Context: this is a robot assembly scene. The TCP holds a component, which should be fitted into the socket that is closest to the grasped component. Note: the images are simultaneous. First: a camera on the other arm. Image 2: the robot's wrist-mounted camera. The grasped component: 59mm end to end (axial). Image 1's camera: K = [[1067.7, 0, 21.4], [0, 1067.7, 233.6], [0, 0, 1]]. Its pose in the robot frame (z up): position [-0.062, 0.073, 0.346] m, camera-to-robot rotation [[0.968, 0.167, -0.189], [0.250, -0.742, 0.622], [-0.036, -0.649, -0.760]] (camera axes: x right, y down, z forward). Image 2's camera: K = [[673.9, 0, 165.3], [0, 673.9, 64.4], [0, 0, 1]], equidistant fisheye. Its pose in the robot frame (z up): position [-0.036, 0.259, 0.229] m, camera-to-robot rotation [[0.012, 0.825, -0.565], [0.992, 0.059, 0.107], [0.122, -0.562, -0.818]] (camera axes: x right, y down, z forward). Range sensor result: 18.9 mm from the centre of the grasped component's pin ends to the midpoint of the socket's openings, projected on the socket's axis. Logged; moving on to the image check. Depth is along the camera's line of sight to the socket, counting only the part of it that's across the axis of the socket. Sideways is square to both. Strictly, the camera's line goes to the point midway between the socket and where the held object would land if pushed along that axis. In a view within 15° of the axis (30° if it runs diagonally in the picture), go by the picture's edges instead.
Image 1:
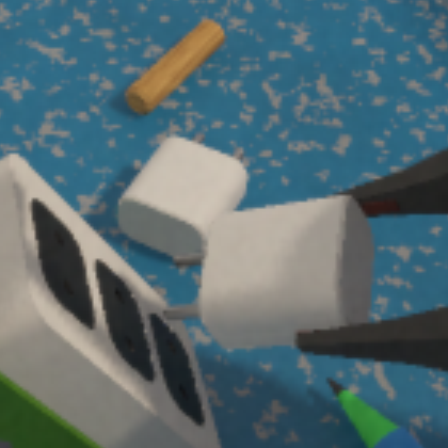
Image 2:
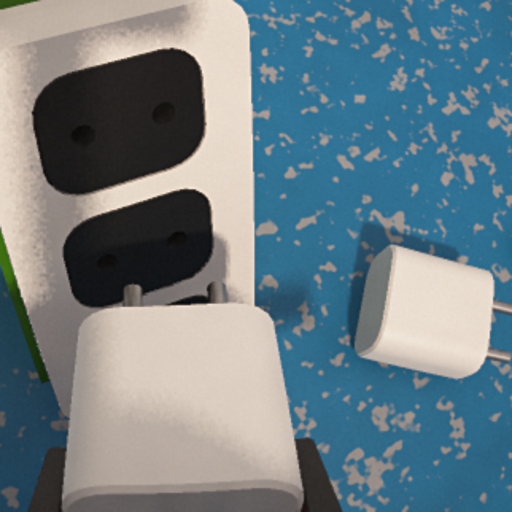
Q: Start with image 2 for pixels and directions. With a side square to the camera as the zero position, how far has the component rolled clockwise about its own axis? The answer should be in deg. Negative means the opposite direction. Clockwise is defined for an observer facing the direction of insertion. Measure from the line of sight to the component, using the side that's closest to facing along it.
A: 0.0
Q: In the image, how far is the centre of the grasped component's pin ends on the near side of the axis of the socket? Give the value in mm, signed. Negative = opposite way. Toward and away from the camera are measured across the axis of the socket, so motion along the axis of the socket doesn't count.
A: 3.2
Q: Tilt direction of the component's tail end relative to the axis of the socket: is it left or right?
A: Left
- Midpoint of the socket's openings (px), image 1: (124, 319)
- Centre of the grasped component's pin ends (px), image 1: (171, 287)
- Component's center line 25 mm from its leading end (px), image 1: (245, 278)
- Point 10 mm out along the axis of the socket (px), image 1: (152, 307)
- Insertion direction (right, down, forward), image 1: [-0.83, 0.43, 0.35]
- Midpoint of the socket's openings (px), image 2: (142, 251)
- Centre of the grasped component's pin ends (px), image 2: (174, 288)
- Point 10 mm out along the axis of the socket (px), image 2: (156, 276)
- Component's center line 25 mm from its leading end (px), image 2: (177, 373)
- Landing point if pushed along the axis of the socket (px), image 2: (144, 239)
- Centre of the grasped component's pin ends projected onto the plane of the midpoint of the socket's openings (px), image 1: (118, 312)
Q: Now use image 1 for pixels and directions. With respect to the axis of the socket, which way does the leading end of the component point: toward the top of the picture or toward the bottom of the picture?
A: Up
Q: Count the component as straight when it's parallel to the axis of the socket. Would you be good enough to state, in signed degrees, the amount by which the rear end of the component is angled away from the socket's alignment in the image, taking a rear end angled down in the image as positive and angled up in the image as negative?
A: +16.6°
